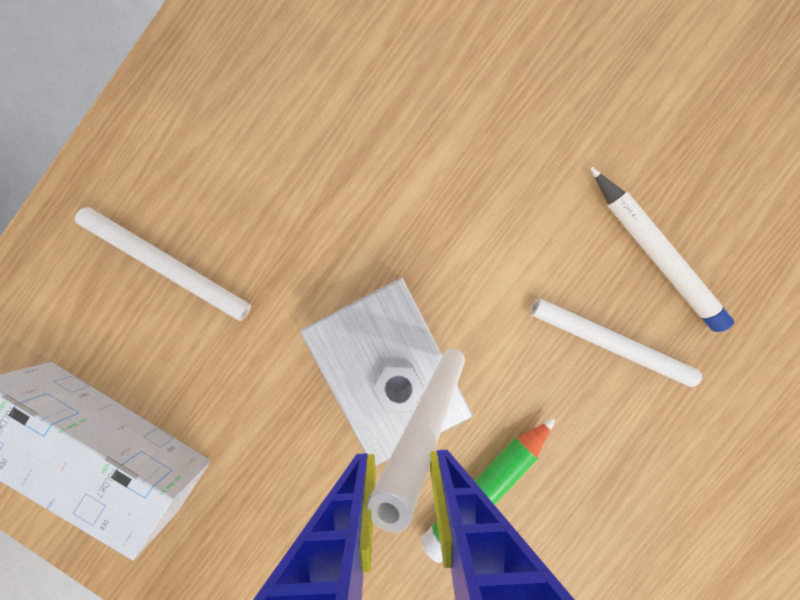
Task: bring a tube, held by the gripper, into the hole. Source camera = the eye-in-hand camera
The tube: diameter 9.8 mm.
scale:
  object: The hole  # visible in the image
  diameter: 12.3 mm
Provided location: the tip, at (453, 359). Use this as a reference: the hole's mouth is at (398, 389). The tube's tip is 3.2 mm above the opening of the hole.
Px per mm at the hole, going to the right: 2.2
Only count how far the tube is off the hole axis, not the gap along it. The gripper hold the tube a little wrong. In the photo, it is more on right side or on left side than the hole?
Right side
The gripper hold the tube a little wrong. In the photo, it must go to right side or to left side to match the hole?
Left side
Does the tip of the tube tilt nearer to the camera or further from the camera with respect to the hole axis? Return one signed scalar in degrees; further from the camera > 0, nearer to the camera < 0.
-3
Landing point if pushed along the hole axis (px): (452, 357)
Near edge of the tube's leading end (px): (450, 348)
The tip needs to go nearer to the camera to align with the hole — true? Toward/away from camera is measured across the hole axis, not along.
No
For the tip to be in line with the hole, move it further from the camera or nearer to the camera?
Further
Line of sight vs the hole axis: 17°
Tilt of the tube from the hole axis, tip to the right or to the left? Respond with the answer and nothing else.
Right
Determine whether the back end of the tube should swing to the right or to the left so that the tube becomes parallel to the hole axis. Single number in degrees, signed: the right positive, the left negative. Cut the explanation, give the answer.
19
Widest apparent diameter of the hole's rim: 27 px
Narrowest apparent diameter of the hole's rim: 27 px
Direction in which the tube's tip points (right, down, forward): [0.28, -0.20, 0.94]
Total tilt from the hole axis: 19°
